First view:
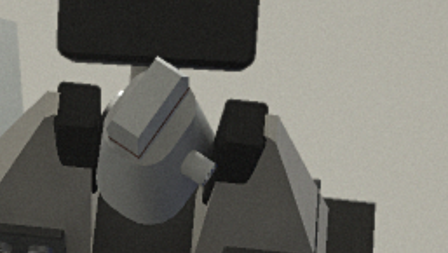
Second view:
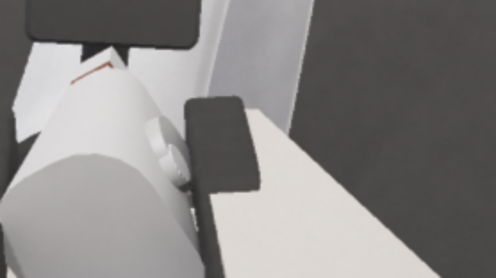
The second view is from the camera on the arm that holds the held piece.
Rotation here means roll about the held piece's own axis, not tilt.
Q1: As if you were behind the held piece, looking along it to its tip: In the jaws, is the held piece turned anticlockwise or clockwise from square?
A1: anticlockwise
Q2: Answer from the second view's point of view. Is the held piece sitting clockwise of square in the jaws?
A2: no
